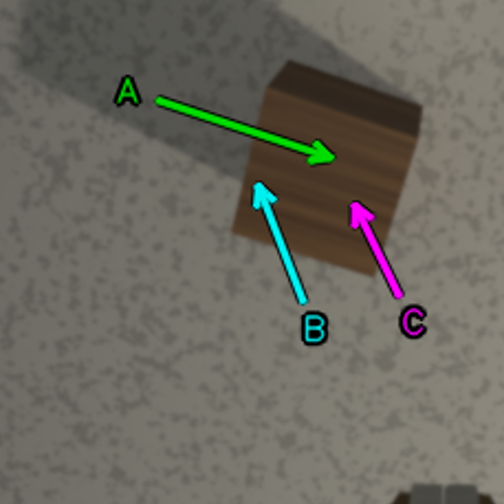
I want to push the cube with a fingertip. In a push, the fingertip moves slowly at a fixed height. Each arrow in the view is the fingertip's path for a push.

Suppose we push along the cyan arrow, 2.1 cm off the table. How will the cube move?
It slides, and turns clockwise by about 20° (seen from above).
